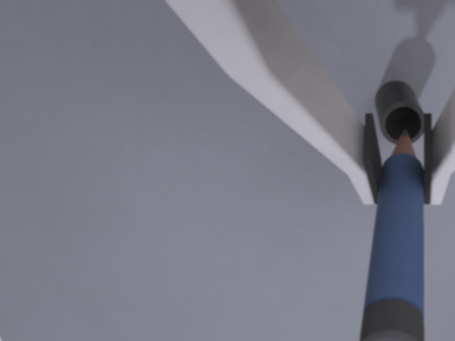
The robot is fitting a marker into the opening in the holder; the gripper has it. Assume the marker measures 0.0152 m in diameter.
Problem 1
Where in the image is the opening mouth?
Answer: [403, 124]

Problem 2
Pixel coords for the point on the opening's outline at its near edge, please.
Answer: [397, 107]

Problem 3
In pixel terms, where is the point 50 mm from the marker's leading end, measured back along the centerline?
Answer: [400, 199]

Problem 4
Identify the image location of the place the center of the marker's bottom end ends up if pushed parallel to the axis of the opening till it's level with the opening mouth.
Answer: [402, 124]

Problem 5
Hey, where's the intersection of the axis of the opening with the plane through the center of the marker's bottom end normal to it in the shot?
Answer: [405, 131]

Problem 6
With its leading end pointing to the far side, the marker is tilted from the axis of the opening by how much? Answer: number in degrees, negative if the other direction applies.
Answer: -1.1

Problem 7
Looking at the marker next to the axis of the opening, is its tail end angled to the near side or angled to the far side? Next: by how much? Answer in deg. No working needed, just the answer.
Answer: Far side, 1.1 degrees

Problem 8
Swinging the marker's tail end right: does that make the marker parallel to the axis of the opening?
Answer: Yes

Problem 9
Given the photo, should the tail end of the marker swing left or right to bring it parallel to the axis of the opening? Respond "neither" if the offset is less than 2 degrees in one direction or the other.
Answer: Right

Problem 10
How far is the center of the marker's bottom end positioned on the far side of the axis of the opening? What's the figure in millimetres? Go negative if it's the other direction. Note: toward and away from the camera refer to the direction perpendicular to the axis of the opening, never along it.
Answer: -0.2
